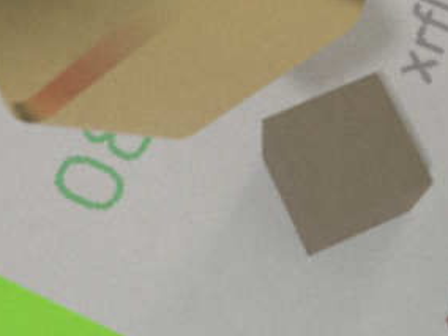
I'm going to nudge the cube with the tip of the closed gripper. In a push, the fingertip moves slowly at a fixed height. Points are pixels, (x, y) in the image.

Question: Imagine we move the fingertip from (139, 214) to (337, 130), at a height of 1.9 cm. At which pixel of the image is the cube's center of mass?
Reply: (340, 168)

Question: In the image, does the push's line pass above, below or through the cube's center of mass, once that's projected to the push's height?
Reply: Above it

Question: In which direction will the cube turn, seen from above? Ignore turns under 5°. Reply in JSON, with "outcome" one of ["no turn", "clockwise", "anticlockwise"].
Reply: {"outcome": "clockwise"}
